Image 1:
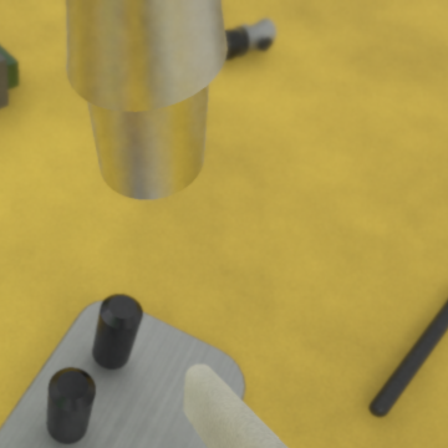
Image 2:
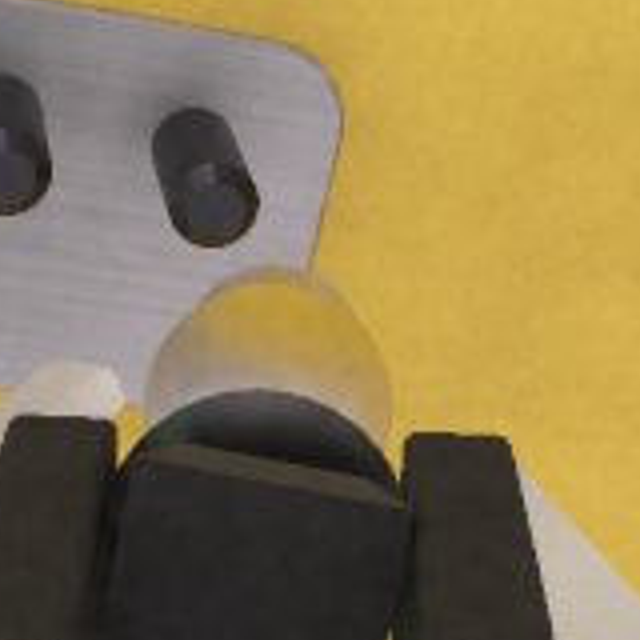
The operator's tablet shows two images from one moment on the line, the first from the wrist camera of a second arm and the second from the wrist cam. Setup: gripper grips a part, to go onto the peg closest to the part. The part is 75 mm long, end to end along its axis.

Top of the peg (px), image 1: [122, 306]
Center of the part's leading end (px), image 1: [150, 160]
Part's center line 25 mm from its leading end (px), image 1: [142, 30]
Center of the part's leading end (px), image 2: [273, 354]
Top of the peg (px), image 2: [216, 211]
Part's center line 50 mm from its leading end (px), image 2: [259, 499]
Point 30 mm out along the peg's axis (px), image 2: [250, 307]
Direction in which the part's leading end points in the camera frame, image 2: [-0.04, -0.06, 1.00]
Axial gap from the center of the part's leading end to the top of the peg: 46.2 mm
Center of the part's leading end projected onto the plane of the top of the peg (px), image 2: [216, 198]
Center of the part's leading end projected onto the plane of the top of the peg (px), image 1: [116, 304]
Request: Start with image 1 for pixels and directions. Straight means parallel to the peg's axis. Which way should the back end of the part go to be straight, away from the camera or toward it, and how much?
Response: Away from the camera, 9 degrees.
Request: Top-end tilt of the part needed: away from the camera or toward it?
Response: The top end needs tilting 9° away from the camera.
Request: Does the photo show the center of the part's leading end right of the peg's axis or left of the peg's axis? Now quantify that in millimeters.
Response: Left, 1.6 mm
